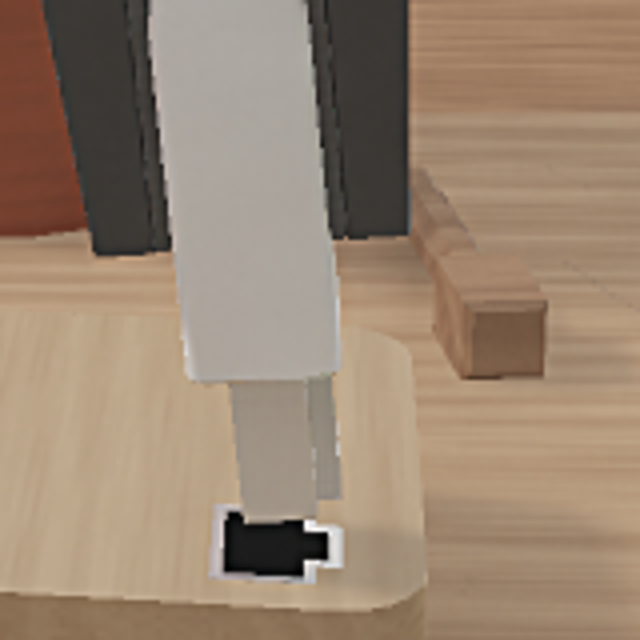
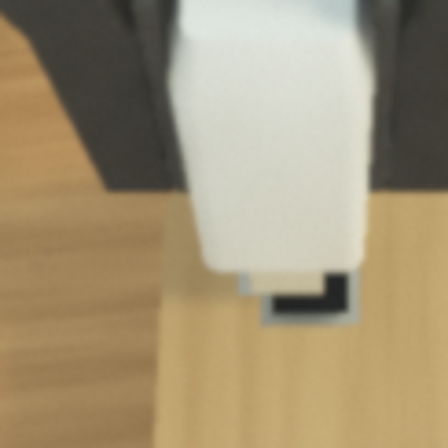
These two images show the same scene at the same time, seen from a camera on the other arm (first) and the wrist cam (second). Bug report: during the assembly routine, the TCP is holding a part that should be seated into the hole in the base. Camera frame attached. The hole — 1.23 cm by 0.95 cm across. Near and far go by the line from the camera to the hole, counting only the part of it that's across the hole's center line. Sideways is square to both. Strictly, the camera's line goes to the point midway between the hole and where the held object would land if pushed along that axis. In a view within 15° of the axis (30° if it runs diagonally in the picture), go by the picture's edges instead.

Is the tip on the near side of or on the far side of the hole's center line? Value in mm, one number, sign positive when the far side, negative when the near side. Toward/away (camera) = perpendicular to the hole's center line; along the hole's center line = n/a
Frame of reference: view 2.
0.5
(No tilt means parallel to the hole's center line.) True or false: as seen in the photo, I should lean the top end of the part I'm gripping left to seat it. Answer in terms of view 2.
True
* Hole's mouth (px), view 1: (263, 543)
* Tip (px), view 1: (281, 491)
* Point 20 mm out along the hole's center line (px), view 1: (268, 339)
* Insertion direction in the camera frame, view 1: [0.01, 0.96, 0.27]
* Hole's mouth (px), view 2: (311, 254)
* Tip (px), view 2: (288, 236)
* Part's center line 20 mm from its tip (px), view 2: (282, 149)
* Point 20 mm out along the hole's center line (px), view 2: (281, 178)
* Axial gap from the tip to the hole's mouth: 5.3 mm
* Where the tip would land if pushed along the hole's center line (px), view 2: (296, 254)
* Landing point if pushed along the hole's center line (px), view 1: (280, 544)
